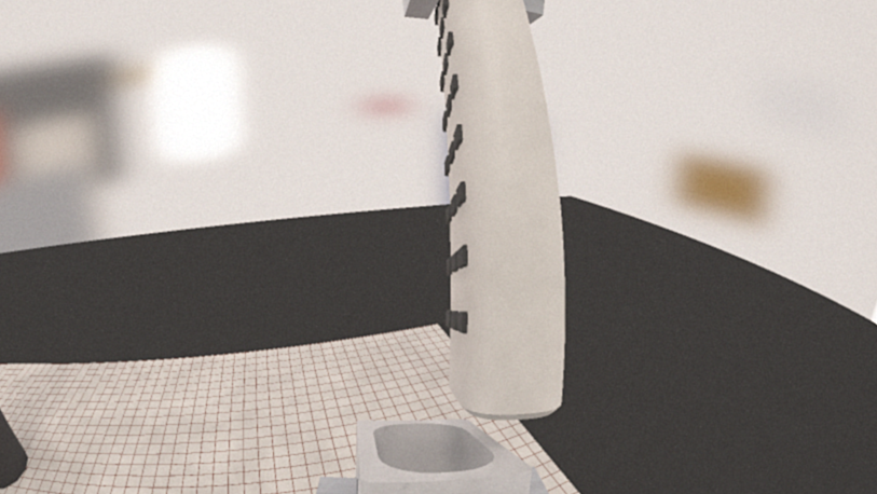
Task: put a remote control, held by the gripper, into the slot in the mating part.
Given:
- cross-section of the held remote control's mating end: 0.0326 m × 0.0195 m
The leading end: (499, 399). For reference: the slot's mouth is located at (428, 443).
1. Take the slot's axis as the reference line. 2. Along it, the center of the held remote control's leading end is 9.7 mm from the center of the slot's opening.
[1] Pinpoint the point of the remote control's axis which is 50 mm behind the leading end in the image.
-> (497, 166)

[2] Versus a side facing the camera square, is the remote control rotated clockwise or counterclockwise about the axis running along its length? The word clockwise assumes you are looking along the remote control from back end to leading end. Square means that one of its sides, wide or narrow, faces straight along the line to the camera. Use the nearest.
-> counterclockwise

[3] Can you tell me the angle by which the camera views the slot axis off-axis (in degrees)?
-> 73°

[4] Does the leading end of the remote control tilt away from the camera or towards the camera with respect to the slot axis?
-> away

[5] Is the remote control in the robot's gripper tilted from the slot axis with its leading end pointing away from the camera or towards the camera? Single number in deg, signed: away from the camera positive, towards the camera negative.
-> +3

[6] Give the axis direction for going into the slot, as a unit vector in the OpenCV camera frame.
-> [-0.03, 0.98, -0.22]

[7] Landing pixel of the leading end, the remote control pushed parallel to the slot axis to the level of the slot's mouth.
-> (496, 443)

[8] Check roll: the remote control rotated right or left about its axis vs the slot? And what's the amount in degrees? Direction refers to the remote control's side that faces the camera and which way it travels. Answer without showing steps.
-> left, 6°

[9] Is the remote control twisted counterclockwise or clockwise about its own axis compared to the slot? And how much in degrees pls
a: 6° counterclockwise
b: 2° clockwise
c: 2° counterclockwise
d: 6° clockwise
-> d

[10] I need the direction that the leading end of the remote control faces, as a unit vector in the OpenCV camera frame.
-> [-0.02, 0.99, -0.16]

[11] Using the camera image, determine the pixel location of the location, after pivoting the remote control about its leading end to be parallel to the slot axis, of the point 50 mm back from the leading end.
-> (494, 171)

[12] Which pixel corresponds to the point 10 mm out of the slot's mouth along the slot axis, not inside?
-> (430, 398)

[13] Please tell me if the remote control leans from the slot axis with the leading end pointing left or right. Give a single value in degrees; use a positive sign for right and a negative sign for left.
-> 0
